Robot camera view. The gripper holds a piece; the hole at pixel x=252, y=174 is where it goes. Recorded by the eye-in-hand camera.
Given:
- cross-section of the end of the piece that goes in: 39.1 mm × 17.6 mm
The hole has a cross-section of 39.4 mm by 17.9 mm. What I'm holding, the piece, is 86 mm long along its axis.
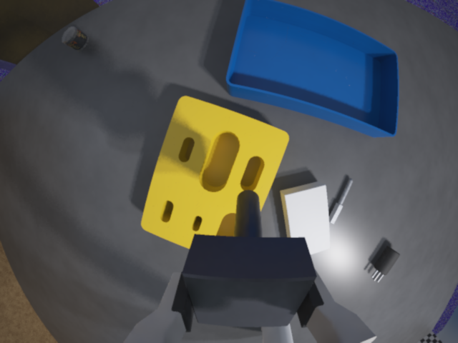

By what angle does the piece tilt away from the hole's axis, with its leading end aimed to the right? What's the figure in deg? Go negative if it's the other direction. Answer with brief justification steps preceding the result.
Leading end at (247, 209)
50 mm back along its center line: (247, 256)
If it were straight, that would be at (252, 236)
The difference has a component of 4.2 px to the left
At about 1.69 px/mm, that's 4.2 / 1.69 = 2.5 mm
Its tail end leans asin(2.5 / 50) = 3° that way, so its leading end points to the right
Final answer: 3
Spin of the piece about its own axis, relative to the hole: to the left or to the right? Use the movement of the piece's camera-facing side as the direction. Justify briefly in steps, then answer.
Across its leading end, its midline runs from (238, 209) to (256, 210)
Matched to the hole, that would run from (238, 207) to (255, 212)
So it's rolled about 19° to the left
Final answer: Left
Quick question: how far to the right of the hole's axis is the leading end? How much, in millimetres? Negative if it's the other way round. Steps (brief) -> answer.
Leading end at (247, 209), hole at (252, 174)
Gap along the axis ≈ 50.6 mm
Pushed straight in, it lands at (244, 195)
Its miss has a component of 7.6 px to the left
Scale that way ≈ 0.95 px/mm
Offset = 7.6 / 0.95 = 8.0 mm
Final answer: -8.0
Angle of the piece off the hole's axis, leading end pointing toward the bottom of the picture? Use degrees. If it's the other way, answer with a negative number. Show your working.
Leading end at (247, 209)
50 mm back along its center line: (247, 256)
If it were straight, that would be at (252, 236)
The difference has a component of 22.4 px toward the bottom of the picture
At about 1.46 px/mm, that's 22.4 / 1.46 = 15.3 mm
Its tail end leans asin(15.3 / 50) = 18° that way, so its leading end points toward the top of the picture
Final answer: -18
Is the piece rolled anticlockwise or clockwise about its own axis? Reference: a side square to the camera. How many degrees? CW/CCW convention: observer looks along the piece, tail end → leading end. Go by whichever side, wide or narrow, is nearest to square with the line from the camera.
3° clockwise
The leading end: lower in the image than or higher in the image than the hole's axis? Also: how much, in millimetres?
22.5 mm lower
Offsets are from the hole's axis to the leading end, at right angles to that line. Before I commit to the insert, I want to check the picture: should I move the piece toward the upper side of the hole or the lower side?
Move it toward the upper side in the picture.
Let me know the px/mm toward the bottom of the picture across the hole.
1.0
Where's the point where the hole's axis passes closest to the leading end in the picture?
(258, 182)
